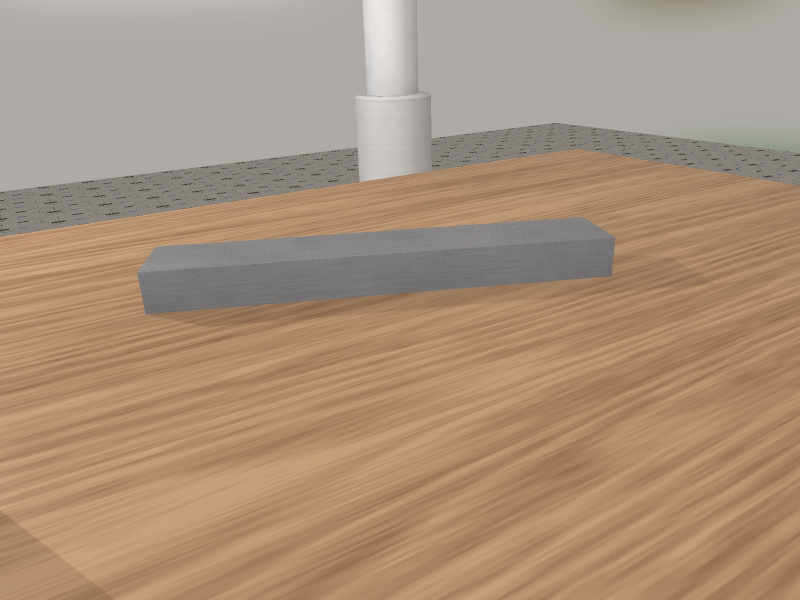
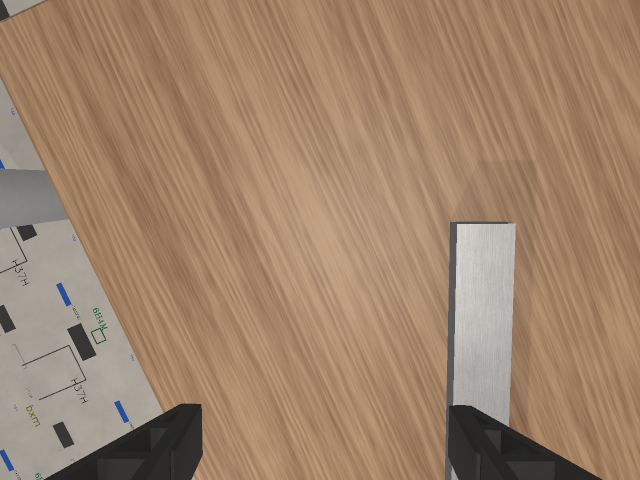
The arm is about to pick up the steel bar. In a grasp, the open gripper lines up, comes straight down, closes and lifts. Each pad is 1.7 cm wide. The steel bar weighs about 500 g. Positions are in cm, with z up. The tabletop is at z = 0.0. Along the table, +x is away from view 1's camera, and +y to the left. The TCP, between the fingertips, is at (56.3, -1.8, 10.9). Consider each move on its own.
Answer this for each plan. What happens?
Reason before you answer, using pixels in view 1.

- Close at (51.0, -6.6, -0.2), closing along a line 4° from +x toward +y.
Open fingertips: (512, 230) and (564, 292)
Their height above the table: -0.2 cm
Way in: a finger hits the table at (542, 289).
Answer: A finger hits the table on the way in.

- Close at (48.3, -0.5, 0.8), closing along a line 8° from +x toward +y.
Open fingertips: (370, 231) and (393, 301)
Their height above the table: 0.8 cm
Way in: clear.
The fingers overlap it by 0.7 cm from their tips.
Width at the pads: 2.7 cm
Once gripped, the pads press on it head-on.
Weight: about 500 g
Center of mass: (383, 261), 0.1 cm horizontally from the middle of where it's gripped
The pads can hold that.
Answer: It's held firmly, and lifts cleanly.

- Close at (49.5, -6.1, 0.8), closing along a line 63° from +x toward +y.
Open fingertips: (436, 233) and (639, 256)
Their height above the table: 0.8 cm
Way in: clear.
The fingers overlap it by 0.6 cm from their tips.
Width at the pads: 5.8 cm
Once gripped, the pads press on it about 15° from head-on.
Weight: about 500 g
Center of mass: (383, 261), 6.0 cm horizontally from the middle of where it's gripped
That's more twist than the pads can resist.
Answer: It swings in the fingers, since they grip too far from its center of mass.

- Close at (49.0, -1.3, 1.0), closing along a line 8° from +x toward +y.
Open fingertips: (388, 220) and (417, 285)
Their height above the table: 1.0 cm
Way in: clear.
The fingers overlap it by 0.5 cm from their tips.
Width at the pads: 2.7 cm
Once gripped, the pads press on it head-on.
Weight: about 500 g
Center of mass: (383, 261), 0.7 cm horizontally from the middle of where it's gripped
The pads can hold that.
Answer: It's held firmly, and lifts cleanly.

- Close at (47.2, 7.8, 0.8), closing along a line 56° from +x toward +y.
Open fingertips: (70, 258) and (210, 296)
Their height above the table: 0.8 cm
Way in: clear.
The fingers overlap it by 0.6 cm from their tips.
They meet a corner or a slope.
That's too steep for friction to hold.
Answer: It slips out as the fingers close.

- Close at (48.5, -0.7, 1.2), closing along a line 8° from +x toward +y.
Open fingertips: (373, 219) and (397, 286)
Their height above the table: 1.2 cm
Way in: clear.
The fingers overlap it by 0.3 cm from their tips.
Width at the pads: 2.7 cm
Once gripped, the pads press on it head-on.
Weight: about 500 g
Center of mass: (383, 261), 0.0 cm horizontally from the middle of where it's gripped
The pads can hold that.
Answer: It's held firmly, and lifts cleanly.

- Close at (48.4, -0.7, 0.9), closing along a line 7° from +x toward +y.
Open fingertips: (374, 227) and (396, 295)
Their height above the table: 0.9 cm
Way in: clear.
The fingers overlap it by 0.5 cm from their tips.
Width at the pads: 2.7 cm
Once gripped, the pads press on it head-on.
Weight: about 500 g
Center of mass: (383, 261), 0.0 cm horizontally from the middle of where it's gripped
The pads can hold that.
Answer: It's held firmly, and lifts cleanly.

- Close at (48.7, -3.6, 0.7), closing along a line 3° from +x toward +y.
Open fingertips: (450, 226) and (482, 295)
Their height above the table: 0.7 cm
Way in: clear.
The fingers overlap it by 0.7 cm from their tips.
Width at the pads: 2.8 cm
Once gripped, the pads press on it about 5° from head-on.
Weight: about 500 g
Center of mass: (383, 261), 2.9 cm horizontally from the middle of where it's gripped
The pads can hold that.
Answer: It's held firmly, and lifts cleanly.
